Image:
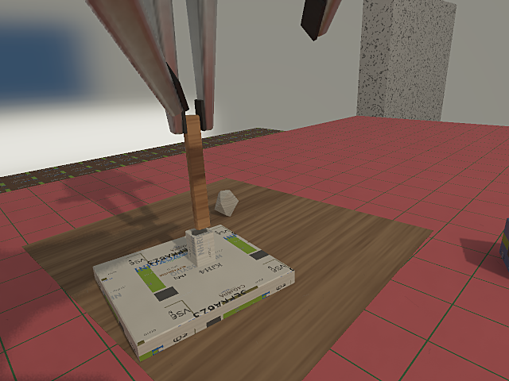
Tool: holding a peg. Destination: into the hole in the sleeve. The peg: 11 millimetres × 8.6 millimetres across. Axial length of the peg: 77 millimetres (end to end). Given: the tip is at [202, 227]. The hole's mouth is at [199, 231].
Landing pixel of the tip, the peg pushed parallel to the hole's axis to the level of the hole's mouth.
[203, 232]
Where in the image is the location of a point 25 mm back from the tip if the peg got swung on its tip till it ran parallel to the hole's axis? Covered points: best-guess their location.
[199, 193]
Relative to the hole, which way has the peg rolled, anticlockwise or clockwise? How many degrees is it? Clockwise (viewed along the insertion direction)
Can't tell exactly from this view: probably between 11° clockwise and 19° anticlockwise. A closer look or another angle would help.
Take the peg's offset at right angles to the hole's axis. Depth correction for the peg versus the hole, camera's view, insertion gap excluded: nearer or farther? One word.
farther
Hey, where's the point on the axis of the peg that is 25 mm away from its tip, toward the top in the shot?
[198, 194]
